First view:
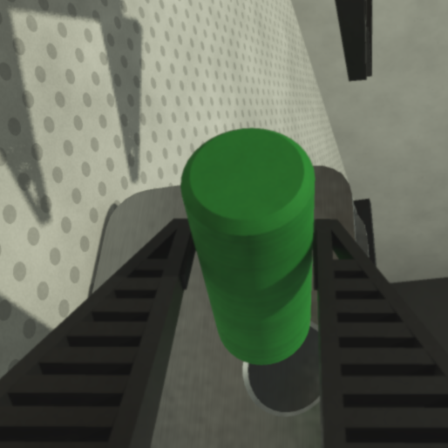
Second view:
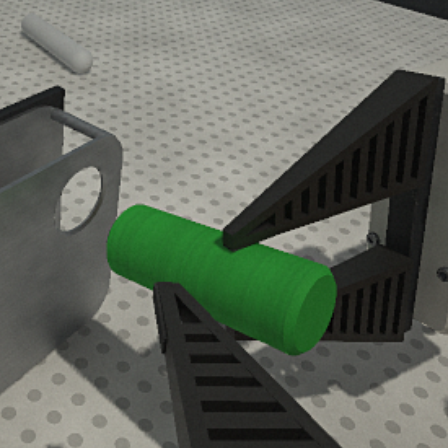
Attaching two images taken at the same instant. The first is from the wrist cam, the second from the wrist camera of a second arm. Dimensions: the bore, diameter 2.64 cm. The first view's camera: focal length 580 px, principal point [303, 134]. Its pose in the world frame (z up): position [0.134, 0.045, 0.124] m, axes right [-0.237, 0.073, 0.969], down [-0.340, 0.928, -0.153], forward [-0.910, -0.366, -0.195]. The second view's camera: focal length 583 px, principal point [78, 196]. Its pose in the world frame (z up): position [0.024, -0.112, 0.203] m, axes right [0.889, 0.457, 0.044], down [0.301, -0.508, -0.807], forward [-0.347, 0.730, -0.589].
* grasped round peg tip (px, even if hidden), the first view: [264, 320]
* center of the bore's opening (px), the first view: [288, 364]
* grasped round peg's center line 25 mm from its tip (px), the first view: [259, 277]
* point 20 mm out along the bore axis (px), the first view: [268, 345]
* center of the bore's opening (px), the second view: [81, 201]
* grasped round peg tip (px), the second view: [128, 238]
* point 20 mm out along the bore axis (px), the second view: [123, 225]
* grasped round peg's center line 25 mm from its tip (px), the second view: [187, 262]
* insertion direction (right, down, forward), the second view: [-0.74, -0.42, 0.53]
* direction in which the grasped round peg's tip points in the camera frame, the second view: [-0.66, -0.24, 0.71]
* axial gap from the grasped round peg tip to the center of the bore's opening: 26.0 mm
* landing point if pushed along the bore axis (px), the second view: [72, 205]
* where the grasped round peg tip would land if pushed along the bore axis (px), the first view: [289, 347]
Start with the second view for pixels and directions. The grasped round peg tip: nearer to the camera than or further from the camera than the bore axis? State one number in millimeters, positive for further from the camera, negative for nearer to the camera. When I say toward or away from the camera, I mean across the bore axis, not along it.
-3.8
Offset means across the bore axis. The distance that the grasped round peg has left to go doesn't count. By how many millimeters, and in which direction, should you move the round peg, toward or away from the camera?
3.8 mm away from the camera
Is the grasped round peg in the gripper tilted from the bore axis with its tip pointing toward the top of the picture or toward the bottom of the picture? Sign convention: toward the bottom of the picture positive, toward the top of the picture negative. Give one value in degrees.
7
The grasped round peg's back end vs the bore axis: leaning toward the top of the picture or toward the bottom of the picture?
up
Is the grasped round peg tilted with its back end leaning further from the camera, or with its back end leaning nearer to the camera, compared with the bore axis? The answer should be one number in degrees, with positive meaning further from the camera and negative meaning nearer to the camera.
-14
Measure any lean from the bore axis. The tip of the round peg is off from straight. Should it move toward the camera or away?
toward
